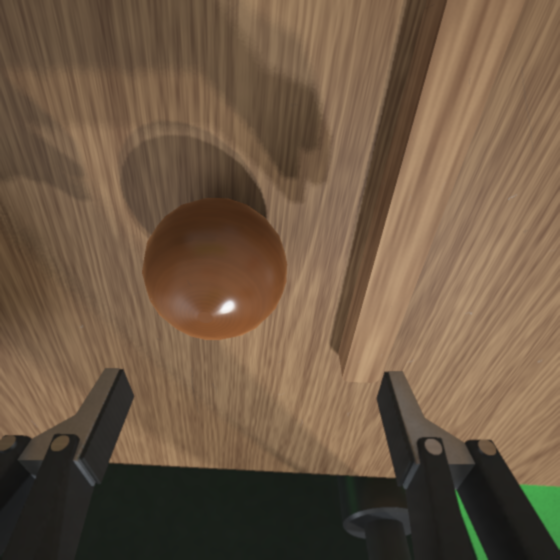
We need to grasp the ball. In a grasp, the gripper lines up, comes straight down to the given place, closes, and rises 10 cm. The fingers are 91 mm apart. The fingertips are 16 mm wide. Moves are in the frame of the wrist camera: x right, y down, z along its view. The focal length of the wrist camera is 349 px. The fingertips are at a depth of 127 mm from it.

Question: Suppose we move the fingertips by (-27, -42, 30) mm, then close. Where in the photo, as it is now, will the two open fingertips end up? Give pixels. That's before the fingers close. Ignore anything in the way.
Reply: (98, 268) and (301, 270)

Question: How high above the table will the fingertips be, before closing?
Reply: 39 mm

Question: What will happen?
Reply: It's held firmly, and lifts cleanly.

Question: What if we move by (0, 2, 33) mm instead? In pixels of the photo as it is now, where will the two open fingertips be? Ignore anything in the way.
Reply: (160, 366) and (359, 367)

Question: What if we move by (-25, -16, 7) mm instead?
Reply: (74, 334) and (310, 336)
